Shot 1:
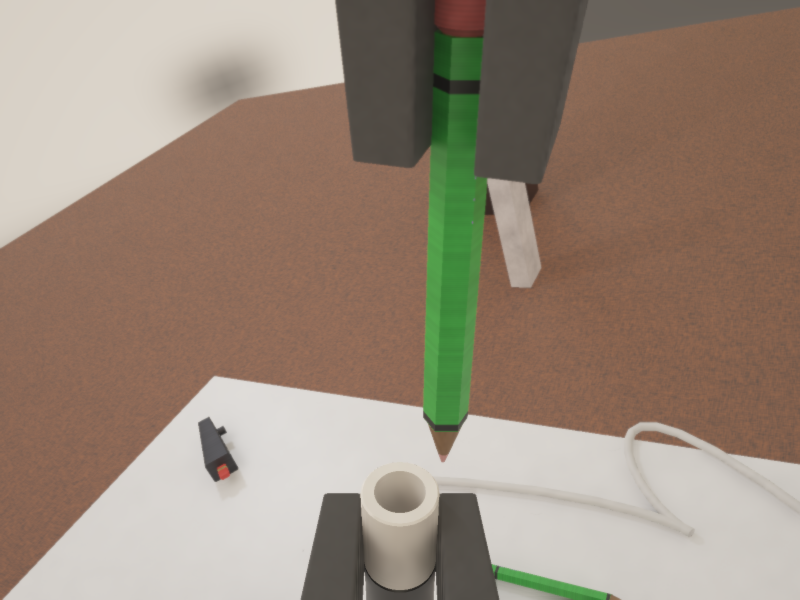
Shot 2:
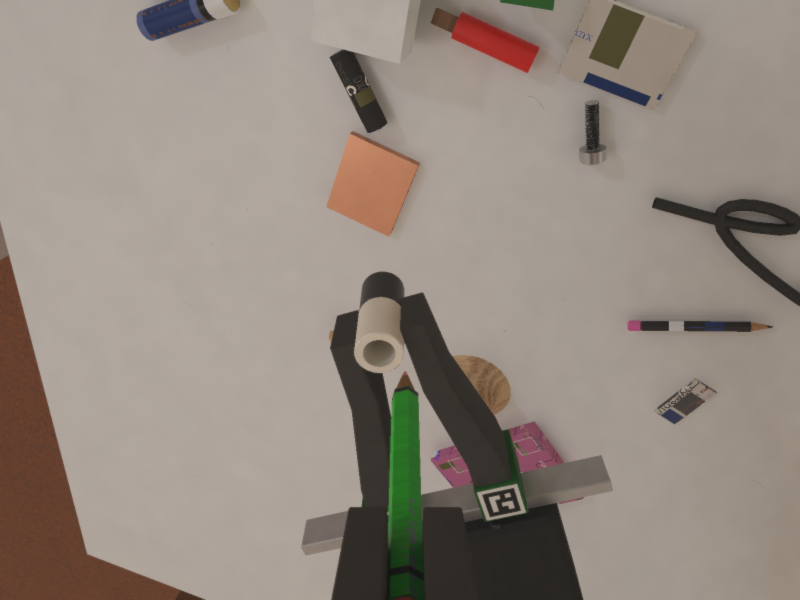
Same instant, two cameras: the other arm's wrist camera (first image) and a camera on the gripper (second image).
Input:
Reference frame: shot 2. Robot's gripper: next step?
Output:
Move the held pencil 8.3 mm left and 1.2 mm farther from the camera. Then slide it straight in.
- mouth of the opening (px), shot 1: (399, 491)
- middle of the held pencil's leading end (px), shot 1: (442, 460)
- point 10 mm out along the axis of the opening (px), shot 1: (399, 457)
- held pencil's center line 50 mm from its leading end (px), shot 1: (455, 230)
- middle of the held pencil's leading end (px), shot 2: (405, 372)
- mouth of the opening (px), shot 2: (379, 353)
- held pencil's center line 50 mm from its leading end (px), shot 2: (404, 499)
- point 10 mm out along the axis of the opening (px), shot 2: (378, 372)
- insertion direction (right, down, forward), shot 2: [0.01, -0.51, 0.86]
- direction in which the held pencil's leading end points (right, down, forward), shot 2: [0.01, -0.51, 0.86]
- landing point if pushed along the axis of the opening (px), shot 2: (405, 351)
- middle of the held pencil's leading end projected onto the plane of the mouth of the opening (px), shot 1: (440, 498)
